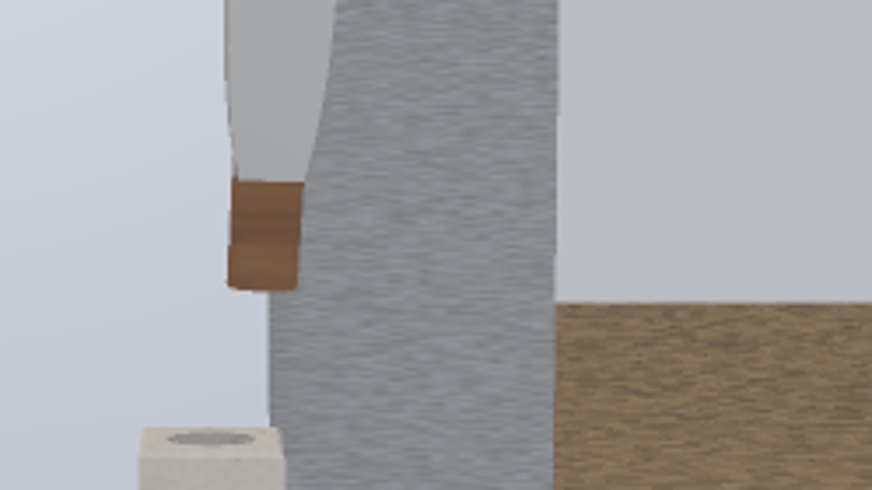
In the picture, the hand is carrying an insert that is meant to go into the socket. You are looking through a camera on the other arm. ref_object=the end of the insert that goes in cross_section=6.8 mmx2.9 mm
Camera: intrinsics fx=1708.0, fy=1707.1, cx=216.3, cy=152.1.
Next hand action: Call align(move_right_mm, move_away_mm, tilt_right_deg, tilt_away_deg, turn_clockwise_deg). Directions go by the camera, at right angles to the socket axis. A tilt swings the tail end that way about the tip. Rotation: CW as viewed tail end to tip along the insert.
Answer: align(-4.5, -16.0, -3, 6, 3)
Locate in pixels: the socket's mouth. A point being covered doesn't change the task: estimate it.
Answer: x=211, y=438
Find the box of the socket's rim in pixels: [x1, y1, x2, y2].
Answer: [167, 432, 255, 445]
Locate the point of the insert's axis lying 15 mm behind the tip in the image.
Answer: x=270, y=134
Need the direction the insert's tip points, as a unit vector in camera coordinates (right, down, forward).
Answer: [-0.05, 0.97, 0.23]
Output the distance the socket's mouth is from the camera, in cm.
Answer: 15.1 cm
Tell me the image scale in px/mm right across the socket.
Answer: 11.5
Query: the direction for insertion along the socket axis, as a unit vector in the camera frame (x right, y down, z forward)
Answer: [0.00, 0.99, 0.13]
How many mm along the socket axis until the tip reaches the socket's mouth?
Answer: 10.1 mm
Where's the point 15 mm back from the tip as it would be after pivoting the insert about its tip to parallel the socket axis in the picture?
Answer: x=263, y=131
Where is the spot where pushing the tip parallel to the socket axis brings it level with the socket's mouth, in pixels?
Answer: x=261, y=390
